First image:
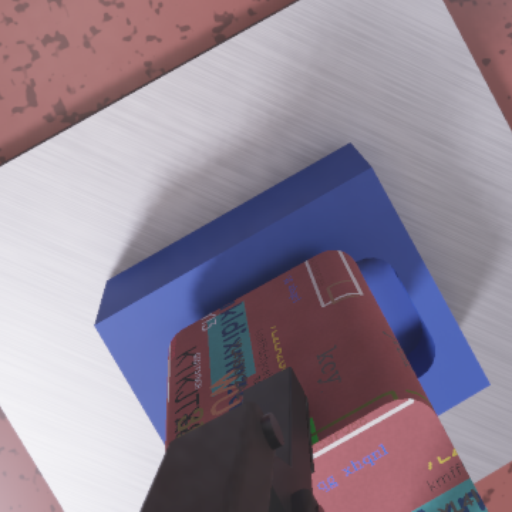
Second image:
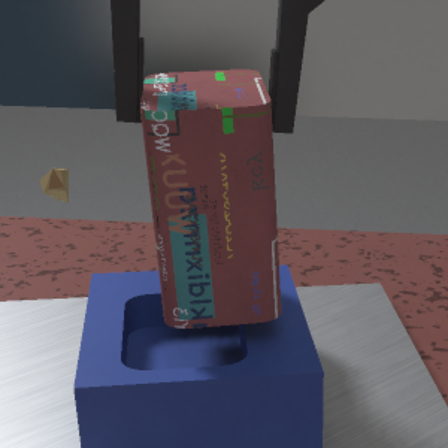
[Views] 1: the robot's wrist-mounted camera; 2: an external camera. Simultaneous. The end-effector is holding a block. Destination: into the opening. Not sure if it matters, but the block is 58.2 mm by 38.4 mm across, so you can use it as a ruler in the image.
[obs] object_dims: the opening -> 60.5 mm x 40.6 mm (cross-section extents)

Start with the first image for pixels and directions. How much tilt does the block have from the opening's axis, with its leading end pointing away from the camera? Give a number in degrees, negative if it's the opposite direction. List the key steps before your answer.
Leading end at (283, 348)
50 mm back along its center line: (313, 472)
If it were straight, that would be at (310, 465)
The difference has a component of 8.3 px away from the camera
At about 4.45 px/mm, that's 8.3 / 4.45 = 1.9 mm
Its back end leans asin(1.9 / 50) = 2° that way, so its leading end points towards the camera
Answer: -2
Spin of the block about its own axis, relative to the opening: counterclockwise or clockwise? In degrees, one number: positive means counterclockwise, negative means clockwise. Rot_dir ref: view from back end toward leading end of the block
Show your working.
Across its leading end, its midline runs from (191, 399) to (374, 297)
Matched to the opening, that would run from (192, 400) to (373, 295)
So it's rolled about 1° clockwise
Answer: -1
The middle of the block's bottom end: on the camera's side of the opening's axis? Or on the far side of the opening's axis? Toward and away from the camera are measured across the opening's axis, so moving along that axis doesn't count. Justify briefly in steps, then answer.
The first image: leading end at (283, 348), opening at (325, 356)
The second image: leading end at (220, 290), opening at (183, 327)
Let g be the gap along the axis, d the offset away from the first image's camera, and s the offset to the right in the first image
s ≈ -10.9 mm
In the first image it looks -5.7 mm out along the axis: 0.49 g + 0.87 d + 0.04 s = -5.7
In the second image it looks 12.1 mm out along the axis: 0.9 g + 0.1 d - 0.41 s = 12.1
Solving: g = 9.8 mm, d = -11.5 mm
Answer: Camera's side
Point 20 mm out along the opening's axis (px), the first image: (338, 394)
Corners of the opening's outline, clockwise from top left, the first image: (201, 350), (382, 246), (445, 362), (268, 466)
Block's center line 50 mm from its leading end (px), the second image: (208, 148)
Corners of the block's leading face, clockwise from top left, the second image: (165, 263), (268, 256), (283, 320), (164, 330)
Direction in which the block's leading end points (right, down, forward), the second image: [0.02, 0.89, 0.46]
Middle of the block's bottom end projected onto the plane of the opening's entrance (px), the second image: (221, 315)
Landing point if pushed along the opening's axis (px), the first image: (279, 331)
